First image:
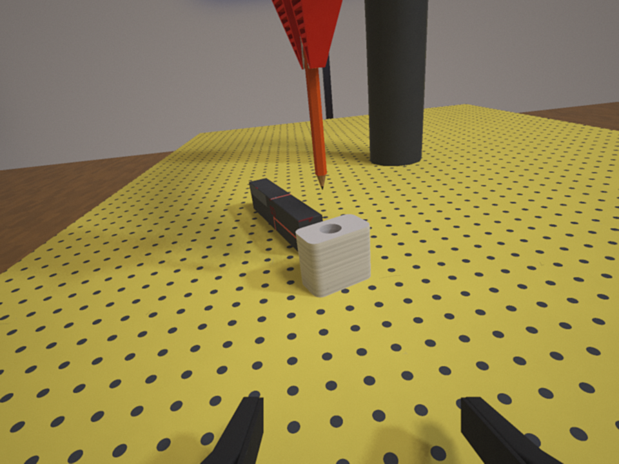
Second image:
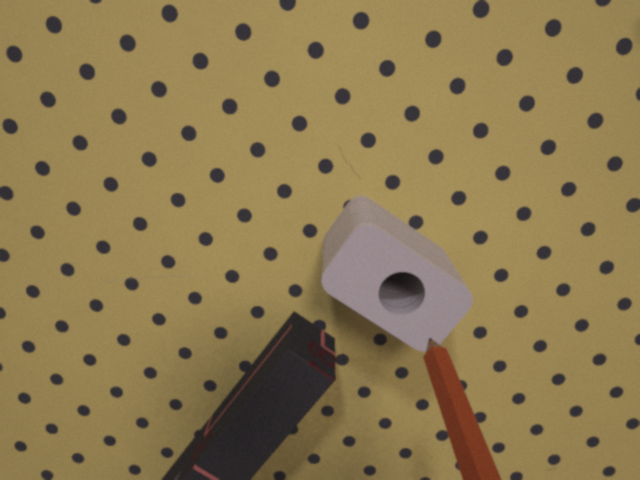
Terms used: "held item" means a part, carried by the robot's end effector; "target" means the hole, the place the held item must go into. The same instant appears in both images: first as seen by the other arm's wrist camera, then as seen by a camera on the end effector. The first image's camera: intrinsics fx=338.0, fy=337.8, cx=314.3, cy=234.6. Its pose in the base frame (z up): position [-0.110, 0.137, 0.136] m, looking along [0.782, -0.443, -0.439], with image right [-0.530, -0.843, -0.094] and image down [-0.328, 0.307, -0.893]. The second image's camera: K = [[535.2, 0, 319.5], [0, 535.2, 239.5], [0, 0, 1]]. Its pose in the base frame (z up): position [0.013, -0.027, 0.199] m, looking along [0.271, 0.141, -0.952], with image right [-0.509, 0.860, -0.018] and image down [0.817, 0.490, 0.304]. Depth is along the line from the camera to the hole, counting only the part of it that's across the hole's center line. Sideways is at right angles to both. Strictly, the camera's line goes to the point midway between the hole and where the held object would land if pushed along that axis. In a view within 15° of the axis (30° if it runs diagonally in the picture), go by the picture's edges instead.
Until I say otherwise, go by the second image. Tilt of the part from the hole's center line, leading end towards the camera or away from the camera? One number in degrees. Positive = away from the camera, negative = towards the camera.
0
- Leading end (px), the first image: [322, 189]
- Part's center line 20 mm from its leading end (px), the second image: [445, 380]
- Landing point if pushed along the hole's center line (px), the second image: [414, 296]

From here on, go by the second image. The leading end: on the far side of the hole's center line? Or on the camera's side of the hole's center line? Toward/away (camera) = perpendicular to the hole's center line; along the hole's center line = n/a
Far side

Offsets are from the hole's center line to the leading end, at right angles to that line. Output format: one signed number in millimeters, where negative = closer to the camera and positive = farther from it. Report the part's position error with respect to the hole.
2.5
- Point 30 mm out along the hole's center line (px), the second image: [416, 338]
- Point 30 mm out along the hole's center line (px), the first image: [326, 185]
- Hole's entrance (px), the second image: [401, 293]
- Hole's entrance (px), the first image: [330, 228]
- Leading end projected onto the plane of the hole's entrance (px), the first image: [326, 231]
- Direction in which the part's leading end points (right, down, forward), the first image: [0.10, 0.89, 0.44]
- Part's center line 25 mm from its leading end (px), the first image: [318, 148]
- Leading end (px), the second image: [430, 339]

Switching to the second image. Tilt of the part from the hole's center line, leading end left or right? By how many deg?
0°
